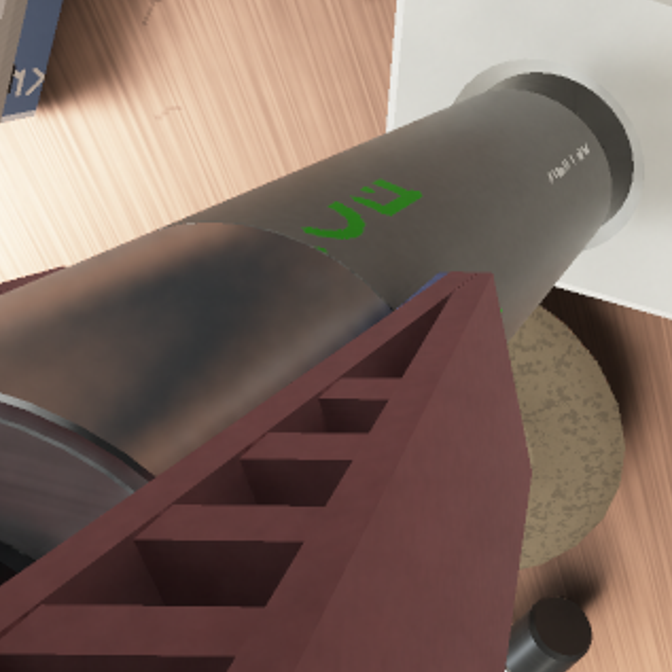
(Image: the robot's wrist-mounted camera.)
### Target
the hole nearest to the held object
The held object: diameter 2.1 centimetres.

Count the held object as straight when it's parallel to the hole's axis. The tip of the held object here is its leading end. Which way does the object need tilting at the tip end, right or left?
Right
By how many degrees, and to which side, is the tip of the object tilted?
2° to the left
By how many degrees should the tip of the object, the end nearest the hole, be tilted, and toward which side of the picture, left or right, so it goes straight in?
2° to the right
